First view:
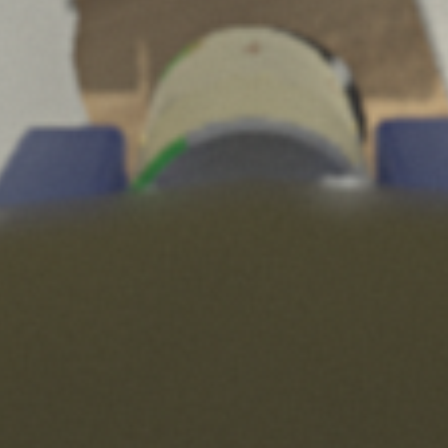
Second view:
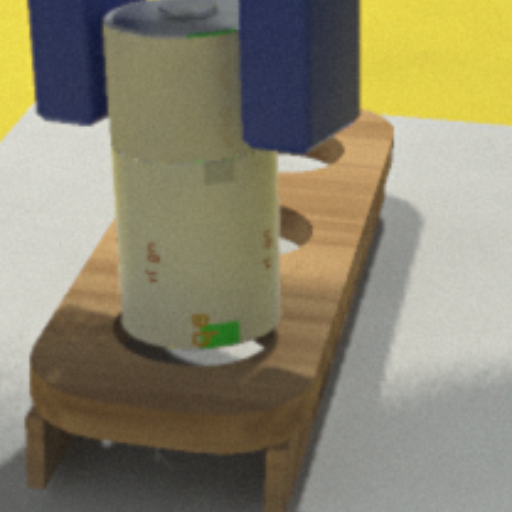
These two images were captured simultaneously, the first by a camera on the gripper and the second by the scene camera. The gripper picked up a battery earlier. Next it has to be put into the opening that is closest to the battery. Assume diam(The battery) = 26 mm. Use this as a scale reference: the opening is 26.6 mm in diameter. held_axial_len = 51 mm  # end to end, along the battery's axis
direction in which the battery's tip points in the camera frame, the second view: [0.07, 0.91, 0.42]
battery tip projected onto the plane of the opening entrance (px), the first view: (250, 123)

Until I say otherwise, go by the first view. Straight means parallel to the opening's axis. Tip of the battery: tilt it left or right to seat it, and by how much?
Right by 5°

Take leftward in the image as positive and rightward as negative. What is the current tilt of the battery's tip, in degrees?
5°
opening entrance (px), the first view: (265, 128)
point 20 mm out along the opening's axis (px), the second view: (195, 215)
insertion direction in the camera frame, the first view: [0.09, -0.21, 0.97]
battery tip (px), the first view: (249, 127)

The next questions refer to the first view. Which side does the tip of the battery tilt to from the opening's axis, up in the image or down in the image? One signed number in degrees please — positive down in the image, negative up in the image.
-1
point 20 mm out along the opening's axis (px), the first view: (254, 165)
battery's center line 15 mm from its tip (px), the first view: (250, 156)
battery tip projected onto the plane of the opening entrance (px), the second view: (200, 332)
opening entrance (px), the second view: (193, 327)
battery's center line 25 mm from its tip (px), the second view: (195, 171)
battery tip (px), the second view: (201, 318)

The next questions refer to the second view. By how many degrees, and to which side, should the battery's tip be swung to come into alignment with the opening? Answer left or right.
4 degrees, left

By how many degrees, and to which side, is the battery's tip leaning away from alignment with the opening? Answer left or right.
4 degrees, right
